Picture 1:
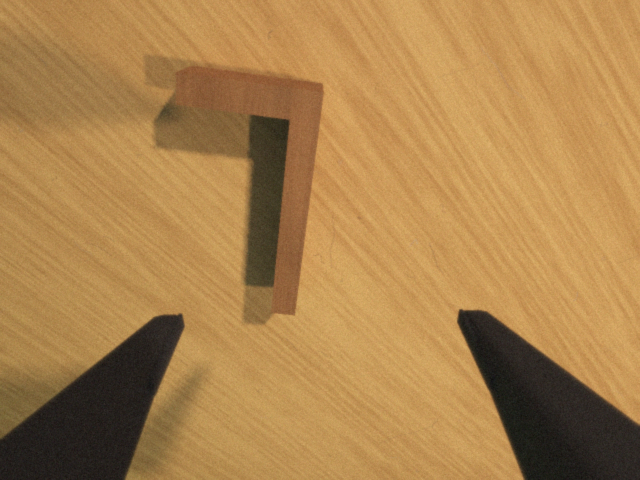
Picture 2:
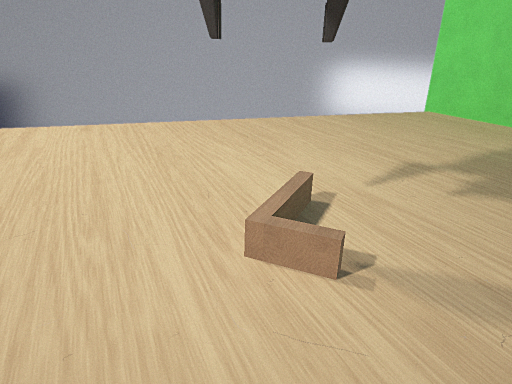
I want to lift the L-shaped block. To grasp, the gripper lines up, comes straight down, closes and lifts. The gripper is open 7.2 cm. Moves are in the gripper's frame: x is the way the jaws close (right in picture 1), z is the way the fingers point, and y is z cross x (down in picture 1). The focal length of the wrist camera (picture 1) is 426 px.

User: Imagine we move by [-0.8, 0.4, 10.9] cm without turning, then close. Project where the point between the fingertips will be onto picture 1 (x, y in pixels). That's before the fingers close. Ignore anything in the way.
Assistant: [303, 186]

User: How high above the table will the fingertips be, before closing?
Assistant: 4.0 cm

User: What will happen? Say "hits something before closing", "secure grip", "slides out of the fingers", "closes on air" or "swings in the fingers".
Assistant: closes on air

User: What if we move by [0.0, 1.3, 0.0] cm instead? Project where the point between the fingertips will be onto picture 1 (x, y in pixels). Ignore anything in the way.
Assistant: [321, 354]

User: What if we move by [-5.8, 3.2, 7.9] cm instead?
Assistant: [193, 268]

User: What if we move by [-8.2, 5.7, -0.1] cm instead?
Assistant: [68, 463]
